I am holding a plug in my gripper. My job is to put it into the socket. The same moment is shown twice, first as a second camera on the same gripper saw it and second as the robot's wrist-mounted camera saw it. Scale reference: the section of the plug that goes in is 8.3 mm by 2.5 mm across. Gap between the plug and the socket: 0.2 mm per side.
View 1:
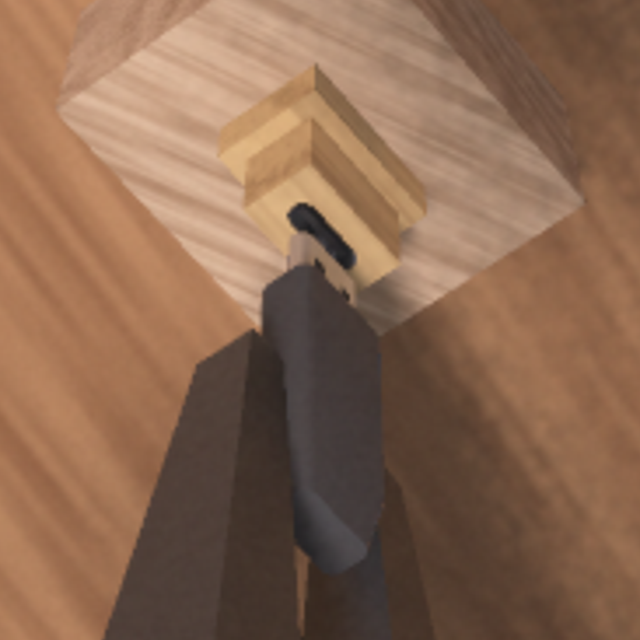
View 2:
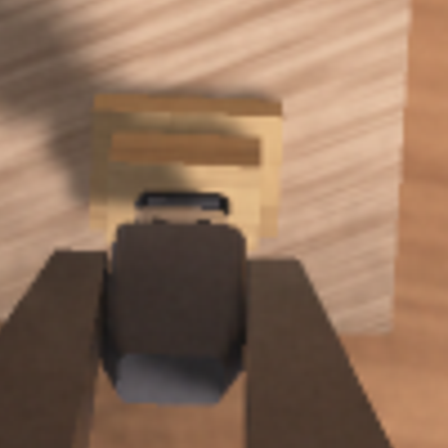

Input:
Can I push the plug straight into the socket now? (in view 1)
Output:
Yes. It's lined up and straight, so slide it straight in.
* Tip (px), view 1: [321, 263]
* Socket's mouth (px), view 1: [322, 237]
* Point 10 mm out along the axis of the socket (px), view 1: [321, 307]
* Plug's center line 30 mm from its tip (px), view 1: [319, 513]
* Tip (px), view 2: [181, 220]
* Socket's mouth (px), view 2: [183, 206]
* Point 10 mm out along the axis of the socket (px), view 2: [180, 249]
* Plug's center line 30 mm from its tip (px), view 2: [171, 369]
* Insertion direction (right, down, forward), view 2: [0.00, -0.23, 0.97]
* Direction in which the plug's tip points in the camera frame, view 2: [0.00, -0.23, 0.97]
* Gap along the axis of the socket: 3.7 mm
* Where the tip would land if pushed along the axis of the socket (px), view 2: [182, 205]
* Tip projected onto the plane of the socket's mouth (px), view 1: [321, 238]

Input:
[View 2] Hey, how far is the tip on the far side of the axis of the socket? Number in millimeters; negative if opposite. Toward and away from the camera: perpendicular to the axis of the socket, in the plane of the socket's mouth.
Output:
-0.1
